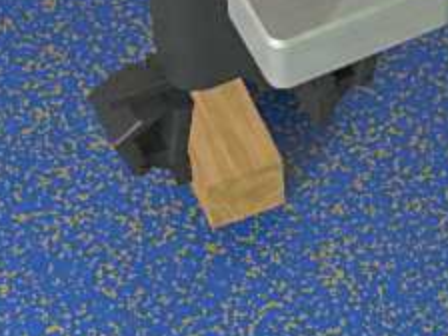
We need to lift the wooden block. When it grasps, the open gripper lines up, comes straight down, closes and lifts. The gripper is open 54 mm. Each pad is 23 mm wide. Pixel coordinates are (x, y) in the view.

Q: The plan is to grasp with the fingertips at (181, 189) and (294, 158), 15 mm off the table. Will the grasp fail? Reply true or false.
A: false
